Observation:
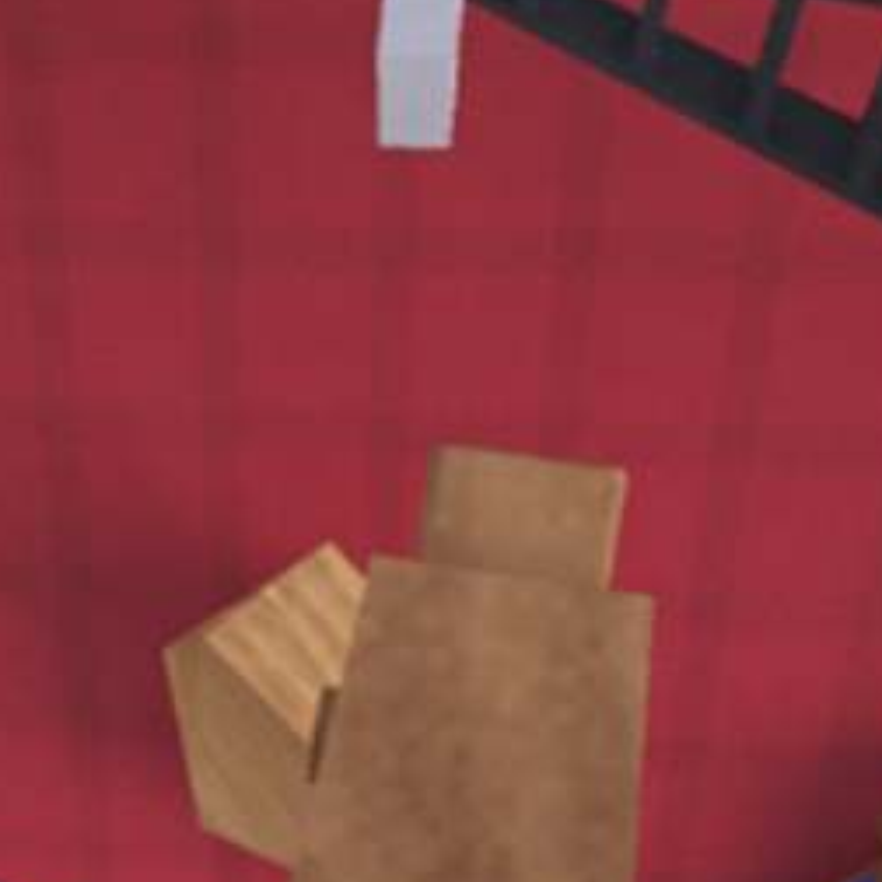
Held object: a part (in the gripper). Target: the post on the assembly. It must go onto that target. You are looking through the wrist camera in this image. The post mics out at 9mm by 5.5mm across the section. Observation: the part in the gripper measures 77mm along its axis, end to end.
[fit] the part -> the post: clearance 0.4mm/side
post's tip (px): (414, 102)
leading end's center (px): (521, 481)
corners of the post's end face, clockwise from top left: (378, 54), (452, 56), (448, 147), (380, 145)
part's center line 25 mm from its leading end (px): (463, 832)
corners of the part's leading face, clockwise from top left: (432, 440), (629, 469), (597, 516), (429, 492)
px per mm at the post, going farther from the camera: 10.1
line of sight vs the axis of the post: 47°
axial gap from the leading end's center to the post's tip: 32.0 mm
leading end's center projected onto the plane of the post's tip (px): (547, 105)
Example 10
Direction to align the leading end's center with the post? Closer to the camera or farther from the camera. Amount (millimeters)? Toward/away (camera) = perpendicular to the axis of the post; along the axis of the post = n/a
farther, 0.3 mm
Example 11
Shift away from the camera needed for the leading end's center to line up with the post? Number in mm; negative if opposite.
0.3
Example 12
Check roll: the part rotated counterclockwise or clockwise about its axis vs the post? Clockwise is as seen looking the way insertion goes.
clockwise
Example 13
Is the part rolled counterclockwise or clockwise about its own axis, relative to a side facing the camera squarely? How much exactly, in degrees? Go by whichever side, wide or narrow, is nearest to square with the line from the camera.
clockwise, 2°
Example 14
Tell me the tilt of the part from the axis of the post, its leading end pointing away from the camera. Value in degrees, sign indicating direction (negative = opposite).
-18
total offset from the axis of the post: 10.1 mm
